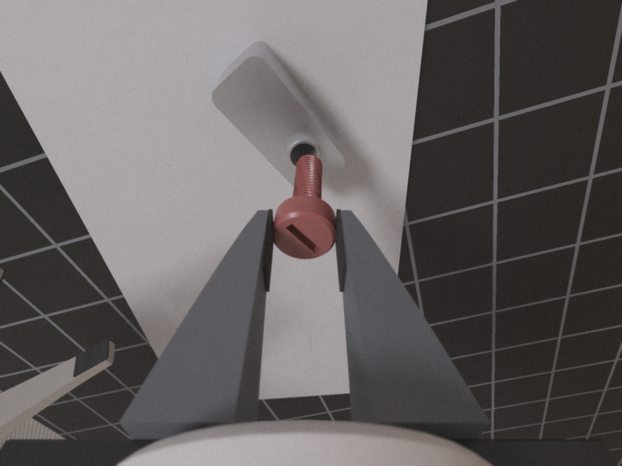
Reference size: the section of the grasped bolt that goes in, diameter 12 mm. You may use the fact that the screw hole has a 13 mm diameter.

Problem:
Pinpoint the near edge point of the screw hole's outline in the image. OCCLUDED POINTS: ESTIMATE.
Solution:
(302, 143)
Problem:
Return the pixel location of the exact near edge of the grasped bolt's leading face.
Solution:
(308, 154)
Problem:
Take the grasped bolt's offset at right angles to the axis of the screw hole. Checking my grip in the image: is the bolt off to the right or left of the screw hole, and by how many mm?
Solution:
Right, 2 mm
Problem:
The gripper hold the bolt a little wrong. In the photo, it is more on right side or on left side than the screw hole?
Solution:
Right side
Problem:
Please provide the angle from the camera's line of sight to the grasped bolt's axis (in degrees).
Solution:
31
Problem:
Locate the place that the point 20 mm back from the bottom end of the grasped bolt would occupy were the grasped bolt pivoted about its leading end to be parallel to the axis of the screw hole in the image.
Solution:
(311, 188)
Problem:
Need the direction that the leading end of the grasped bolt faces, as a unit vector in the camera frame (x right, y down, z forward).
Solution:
[0.05, -0.65, 0.75]
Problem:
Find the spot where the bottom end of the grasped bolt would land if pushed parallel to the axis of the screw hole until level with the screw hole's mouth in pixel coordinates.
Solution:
(308, 156)
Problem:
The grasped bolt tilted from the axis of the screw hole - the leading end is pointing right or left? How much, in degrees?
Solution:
5° right
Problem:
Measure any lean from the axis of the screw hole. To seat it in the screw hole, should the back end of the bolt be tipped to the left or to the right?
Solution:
right
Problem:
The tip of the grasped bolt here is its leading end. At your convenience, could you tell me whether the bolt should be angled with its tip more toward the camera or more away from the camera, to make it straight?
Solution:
Away
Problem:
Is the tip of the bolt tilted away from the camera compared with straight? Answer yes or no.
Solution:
no
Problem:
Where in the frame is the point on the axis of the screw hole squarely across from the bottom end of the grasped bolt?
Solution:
(304, 165)
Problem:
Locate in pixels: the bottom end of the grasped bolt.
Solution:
(309, 165)
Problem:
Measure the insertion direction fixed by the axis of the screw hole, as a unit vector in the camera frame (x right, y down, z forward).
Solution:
[-0.03, -0.61, 0.79]
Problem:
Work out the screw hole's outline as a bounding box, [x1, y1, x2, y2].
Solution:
[290, 143, 317, 168]
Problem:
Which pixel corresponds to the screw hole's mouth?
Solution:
(303, 156)
